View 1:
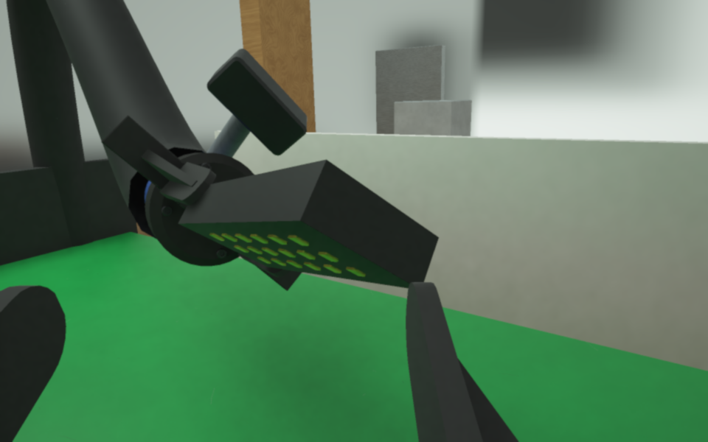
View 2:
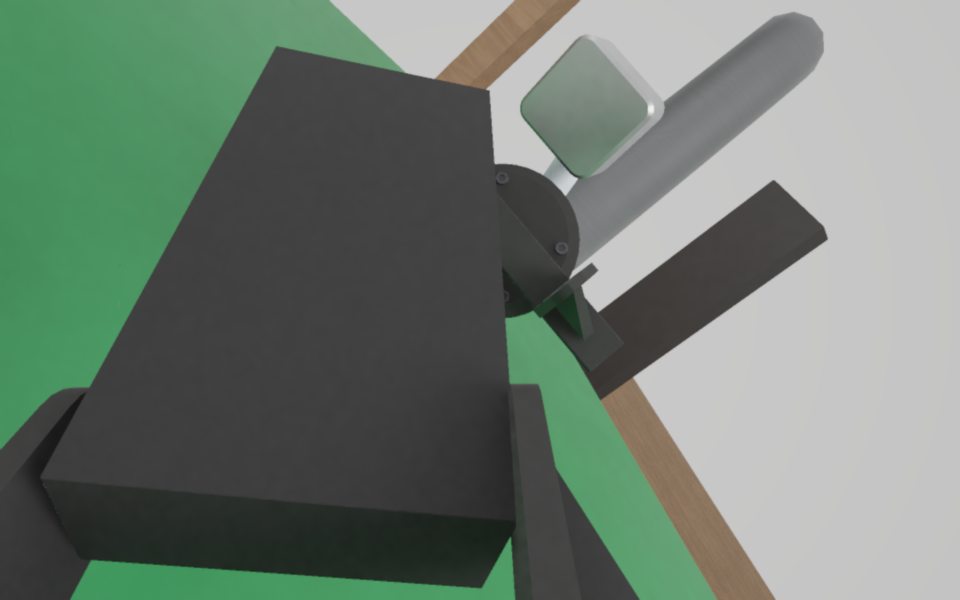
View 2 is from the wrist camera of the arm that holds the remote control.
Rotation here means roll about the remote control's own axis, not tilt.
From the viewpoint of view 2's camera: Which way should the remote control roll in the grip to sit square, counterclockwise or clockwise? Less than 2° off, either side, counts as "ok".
counterclockwise

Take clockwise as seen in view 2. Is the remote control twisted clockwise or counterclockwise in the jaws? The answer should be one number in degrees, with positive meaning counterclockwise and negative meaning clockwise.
-12

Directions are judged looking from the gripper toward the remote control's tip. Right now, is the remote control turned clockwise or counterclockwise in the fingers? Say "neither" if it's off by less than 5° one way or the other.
clockwise

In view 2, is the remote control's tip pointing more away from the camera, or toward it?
away

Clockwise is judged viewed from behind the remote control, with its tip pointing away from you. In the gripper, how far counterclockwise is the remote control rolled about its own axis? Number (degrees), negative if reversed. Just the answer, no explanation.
-12
